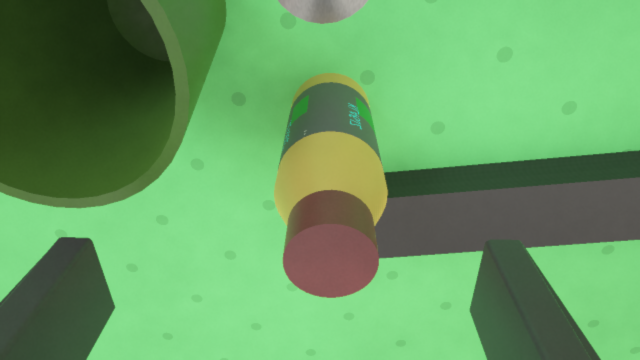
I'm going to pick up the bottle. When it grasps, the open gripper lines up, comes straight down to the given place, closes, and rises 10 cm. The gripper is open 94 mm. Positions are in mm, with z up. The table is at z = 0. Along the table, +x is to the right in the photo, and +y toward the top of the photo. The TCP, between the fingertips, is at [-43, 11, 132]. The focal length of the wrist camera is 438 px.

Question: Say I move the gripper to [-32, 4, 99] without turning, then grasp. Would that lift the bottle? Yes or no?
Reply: Yes
